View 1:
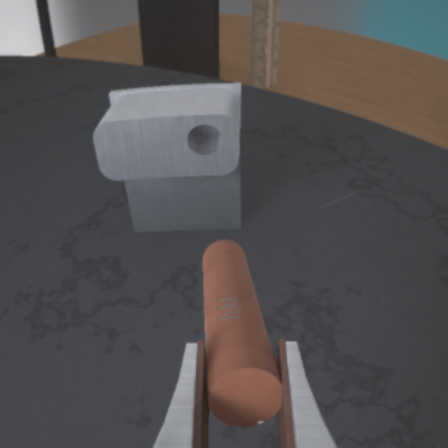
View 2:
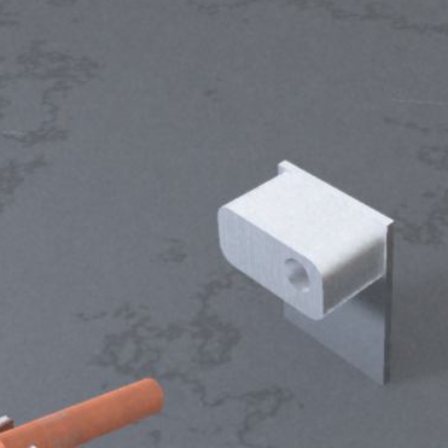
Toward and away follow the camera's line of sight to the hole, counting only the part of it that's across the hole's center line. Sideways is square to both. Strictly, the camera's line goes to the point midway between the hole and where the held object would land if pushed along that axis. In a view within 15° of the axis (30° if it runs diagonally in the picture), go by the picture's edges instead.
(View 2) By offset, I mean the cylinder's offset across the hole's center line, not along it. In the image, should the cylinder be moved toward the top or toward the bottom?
Top
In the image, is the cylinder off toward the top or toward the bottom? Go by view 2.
Bottom
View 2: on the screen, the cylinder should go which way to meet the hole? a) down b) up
b
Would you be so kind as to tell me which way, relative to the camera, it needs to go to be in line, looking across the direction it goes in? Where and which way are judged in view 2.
Away from the camera
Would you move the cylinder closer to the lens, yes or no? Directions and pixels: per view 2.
No
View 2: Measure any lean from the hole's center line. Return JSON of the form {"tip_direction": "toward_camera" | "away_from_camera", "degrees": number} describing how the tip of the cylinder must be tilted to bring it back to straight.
{"tip_direction": "toward_camera", "degrees": 19}
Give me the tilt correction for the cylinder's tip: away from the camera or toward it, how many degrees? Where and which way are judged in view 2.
Toward the camera, 19°
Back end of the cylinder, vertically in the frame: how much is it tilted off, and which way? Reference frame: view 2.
10°, up
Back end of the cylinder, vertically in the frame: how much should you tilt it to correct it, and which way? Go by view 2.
10°, down
